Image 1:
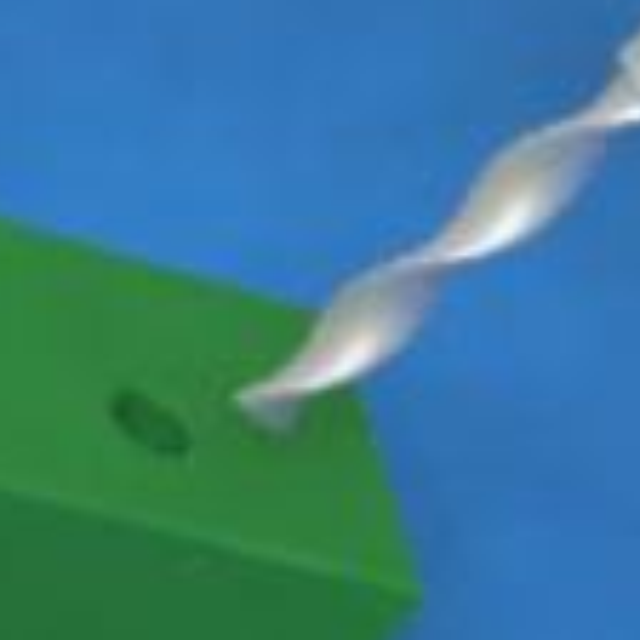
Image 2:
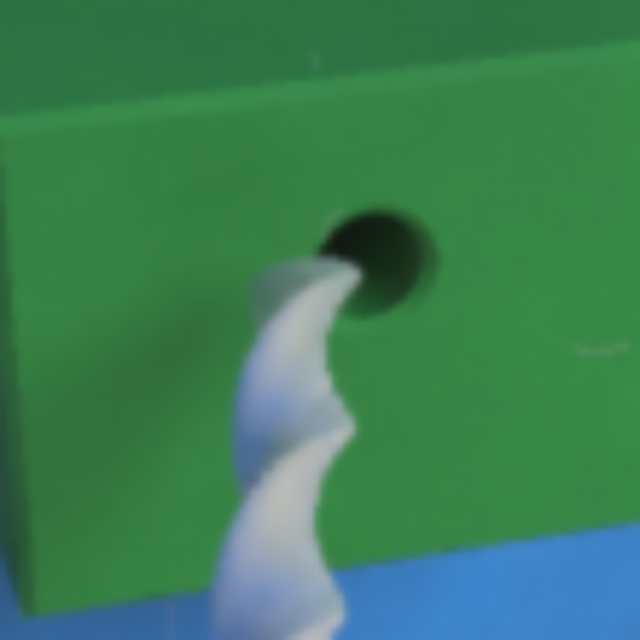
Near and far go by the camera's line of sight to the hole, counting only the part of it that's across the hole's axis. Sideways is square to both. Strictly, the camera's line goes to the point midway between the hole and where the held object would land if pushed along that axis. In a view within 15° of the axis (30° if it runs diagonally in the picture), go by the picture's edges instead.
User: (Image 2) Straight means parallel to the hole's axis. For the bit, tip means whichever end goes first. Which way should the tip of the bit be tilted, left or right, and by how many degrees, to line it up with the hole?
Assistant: Left, 16 degrees
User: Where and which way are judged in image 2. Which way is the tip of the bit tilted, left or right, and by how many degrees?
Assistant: Right, 16 degrees
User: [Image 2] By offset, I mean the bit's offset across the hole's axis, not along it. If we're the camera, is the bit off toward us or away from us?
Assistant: toward us
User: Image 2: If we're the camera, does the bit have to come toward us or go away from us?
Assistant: away from us
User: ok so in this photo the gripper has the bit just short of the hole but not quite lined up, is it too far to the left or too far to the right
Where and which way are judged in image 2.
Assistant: too far to the left
